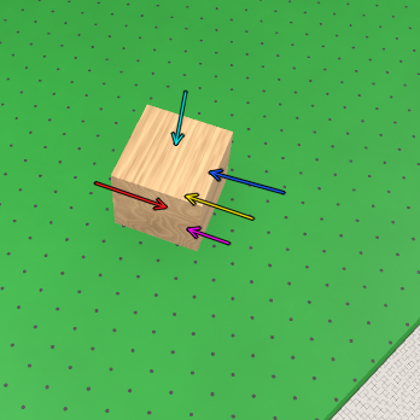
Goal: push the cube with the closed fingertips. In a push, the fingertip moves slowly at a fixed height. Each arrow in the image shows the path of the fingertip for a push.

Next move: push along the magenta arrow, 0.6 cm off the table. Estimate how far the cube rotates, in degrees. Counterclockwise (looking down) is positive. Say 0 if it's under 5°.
-26
